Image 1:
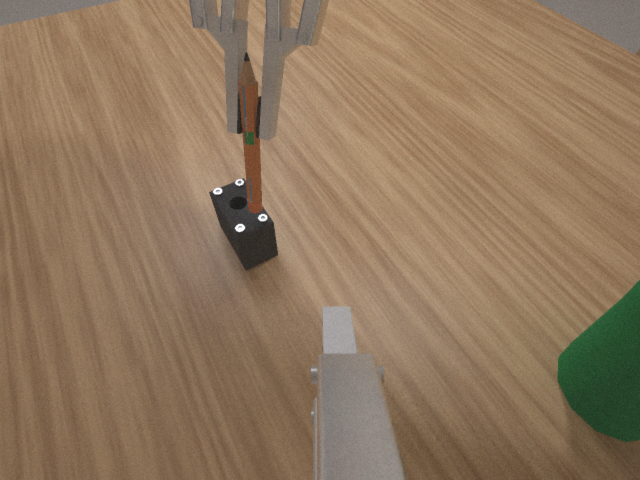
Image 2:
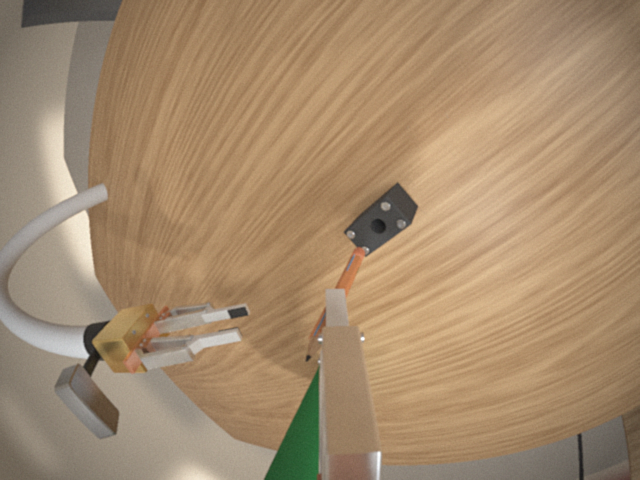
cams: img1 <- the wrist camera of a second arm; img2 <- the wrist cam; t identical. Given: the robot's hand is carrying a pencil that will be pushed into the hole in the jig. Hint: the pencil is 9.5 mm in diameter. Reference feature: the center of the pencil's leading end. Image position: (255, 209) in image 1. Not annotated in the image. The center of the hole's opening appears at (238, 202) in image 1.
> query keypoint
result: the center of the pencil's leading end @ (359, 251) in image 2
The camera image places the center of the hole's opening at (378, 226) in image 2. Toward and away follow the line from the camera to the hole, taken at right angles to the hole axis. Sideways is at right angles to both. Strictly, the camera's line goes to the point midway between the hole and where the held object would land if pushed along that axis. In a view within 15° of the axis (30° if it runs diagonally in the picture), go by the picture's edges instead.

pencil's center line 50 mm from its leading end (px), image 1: (251, 149)
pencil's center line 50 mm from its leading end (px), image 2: (340, 292)
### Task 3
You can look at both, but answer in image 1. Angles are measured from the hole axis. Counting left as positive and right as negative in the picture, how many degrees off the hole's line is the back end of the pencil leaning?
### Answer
-5°
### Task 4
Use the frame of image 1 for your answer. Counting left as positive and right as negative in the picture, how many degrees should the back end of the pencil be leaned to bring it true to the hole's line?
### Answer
5°
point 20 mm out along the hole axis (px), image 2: (370, 237)
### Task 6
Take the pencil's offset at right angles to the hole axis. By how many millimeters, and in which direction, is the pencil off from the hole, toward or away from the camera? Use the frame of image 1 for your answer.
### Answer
19 mm toward the camera
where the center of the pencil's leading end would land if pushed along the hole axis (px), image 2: (364, 245)
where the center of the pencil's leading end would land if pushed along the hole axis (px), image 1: (257, 219)
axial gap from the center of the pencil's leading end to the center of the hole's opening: 12 mm
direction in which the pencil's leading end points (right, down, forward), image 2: [0.35, -0.45, 0.82]
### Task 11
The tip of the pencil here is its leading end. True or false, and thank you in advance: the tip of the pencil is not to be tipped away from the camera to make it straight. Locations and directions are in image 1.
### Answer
False
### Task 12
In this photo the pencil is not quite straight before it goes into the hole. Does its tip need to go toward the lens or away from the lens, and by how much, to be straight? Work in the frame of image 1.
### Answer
Away from the lens, 3°
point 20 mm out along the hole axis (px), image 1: (233, 183)
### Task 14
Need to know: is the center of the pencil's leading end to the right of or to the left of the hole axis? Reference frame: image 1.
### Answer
right
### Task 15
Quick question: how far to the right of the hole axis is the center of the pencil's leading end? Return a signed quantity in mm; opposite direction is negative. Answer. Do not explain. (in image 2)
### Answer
-1
